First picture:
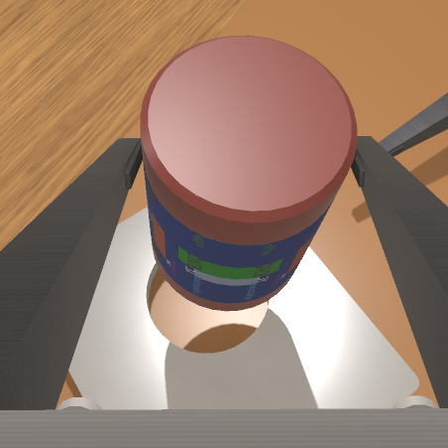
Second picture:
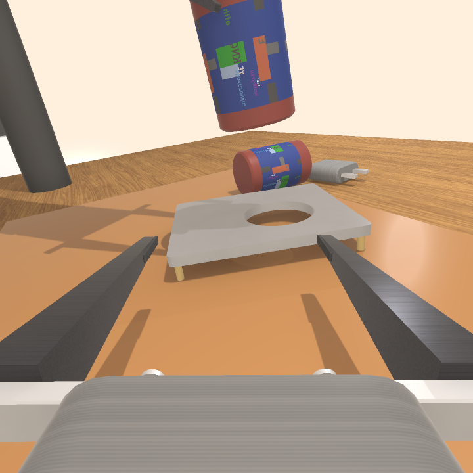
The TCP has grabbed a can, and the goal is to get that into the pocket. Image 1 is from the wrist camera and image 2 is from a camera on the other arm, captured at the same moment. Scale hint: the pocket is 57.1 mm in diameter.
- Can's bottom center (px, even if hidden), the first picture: (227, 237)
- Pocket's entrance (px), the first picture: (208, 290)
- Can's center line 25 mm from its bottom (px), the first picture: (232, 209)
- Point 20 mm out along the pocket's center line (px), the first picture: (205, 274)
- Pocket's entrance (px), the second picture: (278, 212)
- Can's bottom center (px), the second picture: (257, 122)
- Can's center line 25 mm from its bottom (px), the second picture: (250, 83)
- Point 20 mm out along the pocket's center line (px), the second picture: (276, 188)
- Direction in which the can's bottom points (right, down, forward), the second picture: [0.22, 0.86, 0.46]
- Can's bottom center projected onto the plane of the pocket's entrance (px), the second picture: (265, 216)
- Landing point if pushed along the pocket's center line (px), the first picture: (231, 302)

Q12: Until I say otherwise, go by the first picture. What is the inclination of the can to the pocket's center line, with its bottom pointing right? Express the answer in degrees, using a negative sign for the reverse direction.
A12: -5

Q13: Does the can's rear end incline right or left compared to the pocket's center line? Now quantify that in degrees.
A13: 5° right

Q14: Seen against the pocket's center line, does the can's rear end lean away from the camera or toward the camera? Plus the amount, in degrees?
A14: 4° toward

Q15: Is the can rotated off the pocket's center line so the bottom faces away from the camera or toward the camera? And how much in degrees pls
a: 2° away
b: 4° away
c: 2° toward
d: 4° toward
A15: b

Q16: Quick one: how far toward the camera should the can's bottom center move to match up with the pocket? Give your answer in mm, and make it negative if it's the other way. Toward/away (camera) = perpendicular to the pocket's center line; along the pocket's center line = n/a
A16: -7

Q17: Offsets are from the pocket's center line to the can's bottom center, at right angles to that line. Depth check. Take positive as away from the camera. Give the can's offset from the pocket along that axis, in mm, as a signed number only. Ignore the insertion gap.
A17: -7

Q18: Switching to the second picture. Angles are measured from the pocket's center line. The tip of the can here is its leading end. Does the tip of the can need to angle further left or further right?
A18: Further left
